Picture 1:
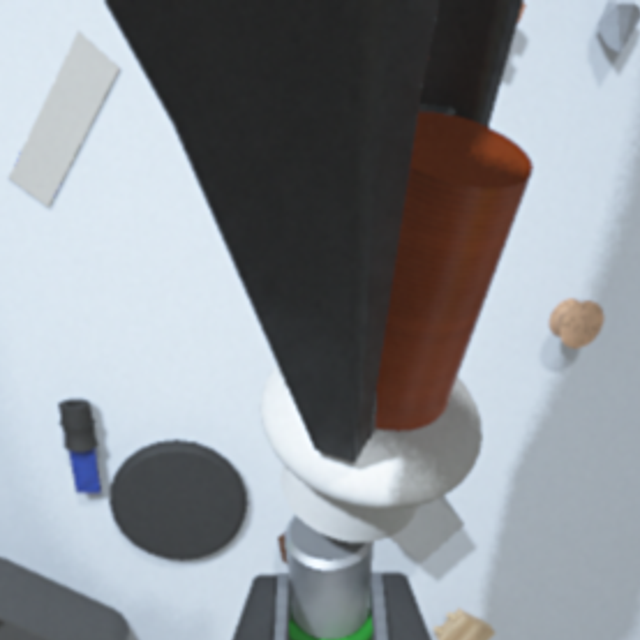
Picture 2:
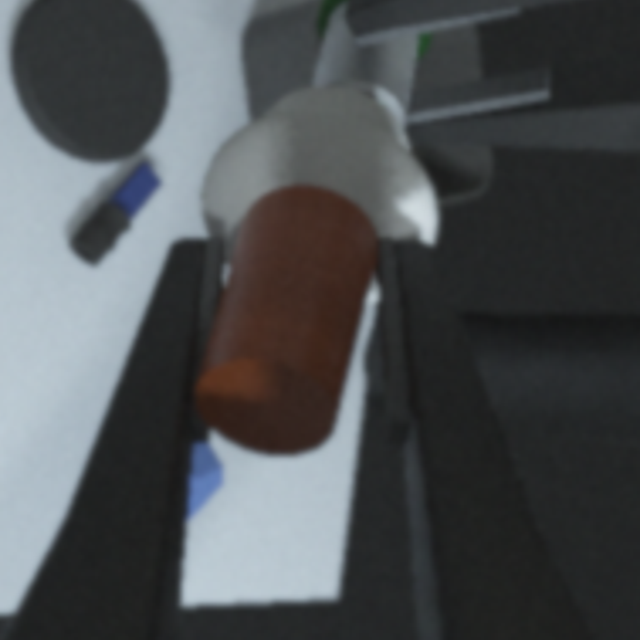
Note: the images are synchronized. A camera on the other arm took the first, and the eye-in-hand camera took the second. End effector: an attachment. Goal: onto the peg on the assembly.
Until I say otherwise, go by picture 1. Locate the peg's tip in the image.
(329, 530)

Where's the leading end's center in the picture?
(350, 485)

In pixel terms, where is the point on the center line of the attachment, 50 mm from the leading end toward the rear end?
(445, 182)

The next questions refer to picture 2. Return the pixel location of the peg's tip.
(353, 123)

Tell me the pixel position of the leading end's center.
(331, 153)

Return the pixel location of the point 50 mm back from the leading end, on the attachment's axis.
(271, 387)

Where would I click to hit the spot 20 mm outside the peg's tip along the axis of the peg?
(335, 209)

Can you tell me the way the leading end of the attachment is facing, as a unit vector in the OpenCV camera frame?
[0.20, -0.59, 0.79]

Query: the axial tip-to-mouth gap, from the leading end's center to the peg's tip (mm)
11.2 mm

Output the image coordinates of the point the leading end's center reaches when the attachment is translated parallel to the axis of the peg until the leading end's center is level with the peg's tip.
(342, 107)

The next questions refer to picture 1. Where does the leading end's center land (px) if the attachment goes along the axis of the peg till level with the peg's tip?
(349, 528)

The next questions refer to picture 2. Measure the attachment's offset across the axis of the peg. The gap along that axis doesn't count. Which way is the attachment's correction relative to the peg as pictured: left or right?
Right

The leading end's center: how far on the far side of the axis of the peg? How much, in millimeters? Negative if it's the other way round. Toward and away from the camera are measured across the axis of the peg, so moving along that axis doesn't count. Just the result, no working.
-3.0

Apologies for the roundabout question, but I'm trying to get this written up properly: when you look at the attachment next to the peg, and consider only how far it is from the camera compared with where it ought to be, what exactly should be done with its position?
Move it farther from the camera

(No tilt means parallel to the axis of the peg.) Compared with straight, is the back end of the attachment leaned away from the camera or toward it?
Toward the camera

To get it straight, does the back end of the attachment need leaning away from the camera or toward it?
Away from the camera

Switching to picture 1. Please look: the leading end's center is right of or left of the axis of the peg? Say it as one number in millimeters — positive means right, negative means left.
3.8
